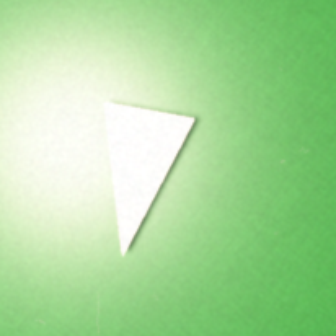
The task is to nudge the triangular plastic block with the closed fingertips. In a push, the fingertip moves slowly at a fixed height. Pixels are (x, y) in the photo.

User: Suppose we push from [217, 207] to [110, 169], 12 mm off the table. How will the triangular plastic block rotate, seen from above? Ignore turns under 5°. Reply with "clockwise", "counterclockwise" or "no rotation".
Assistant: clockwise
